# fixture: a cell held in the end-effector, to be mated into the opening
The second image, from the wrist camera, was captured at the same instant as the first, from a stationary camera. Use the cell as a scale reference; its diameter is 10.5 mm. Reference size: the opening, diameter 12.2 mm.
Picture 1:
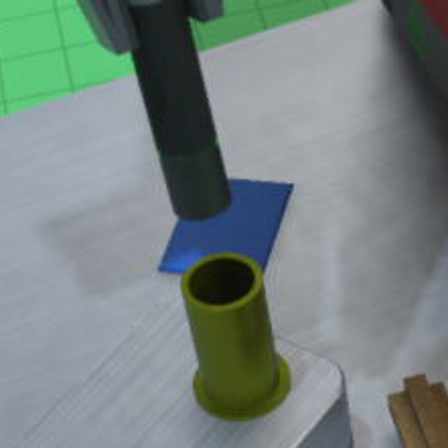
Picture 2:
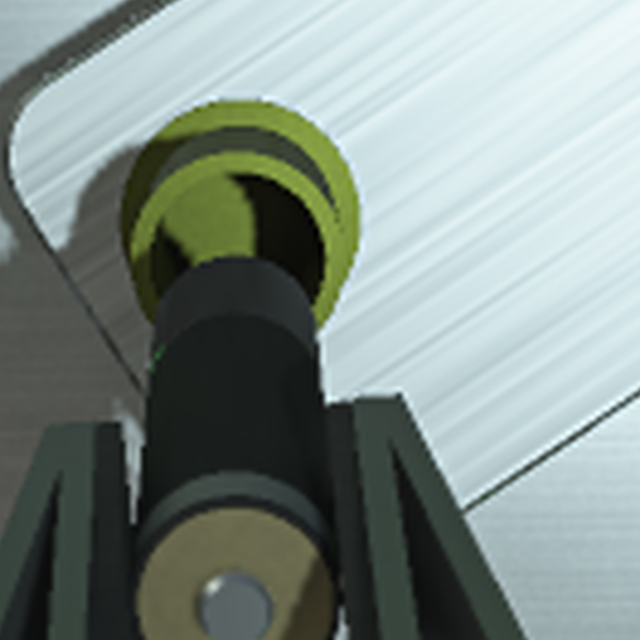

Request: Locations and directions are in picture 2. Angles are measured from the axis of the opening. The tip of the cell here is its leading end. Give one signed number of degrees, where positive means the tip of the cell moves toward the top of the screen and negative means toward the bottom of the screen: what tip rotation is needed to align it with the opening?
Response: -9

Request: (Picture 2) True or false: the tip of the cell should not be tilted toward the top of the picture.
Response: True

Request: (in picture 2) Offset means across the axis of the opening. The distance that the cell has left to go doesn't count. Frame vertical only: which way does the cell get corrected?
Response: Toward the top

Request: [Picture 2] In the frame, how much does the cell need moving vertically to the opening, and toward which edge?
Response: 3 mm, toward the top edge

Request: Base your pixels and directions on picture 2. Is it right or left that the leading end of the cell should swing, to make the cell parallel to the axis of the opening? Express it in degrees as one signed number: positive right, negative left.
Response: 1
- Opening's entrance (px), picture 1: x=221, y=281
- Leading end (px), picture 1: x=202, y=205
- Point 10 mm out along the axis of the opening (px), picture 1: x=213, y=240
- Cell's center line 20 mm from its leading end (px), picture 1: x=176, y=103
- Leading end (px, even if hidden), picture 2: x=235, y=334
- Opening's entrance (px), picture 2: x=237, y=260
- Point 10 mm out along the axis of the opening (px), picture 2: x=236, y=278
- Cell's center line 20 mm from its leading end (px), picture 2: x=235, y=438
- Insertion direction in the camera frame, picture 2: [0.01, 0.07, 1.00]
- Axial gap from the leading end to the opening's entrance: 16 mm
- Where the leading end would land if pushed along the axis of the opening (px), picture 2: x=237, y=301
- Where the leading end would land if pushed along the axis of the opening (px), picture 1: x=216, y=271

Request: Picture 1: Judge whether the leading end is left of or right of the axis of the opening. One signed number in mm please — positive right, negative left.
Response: -1
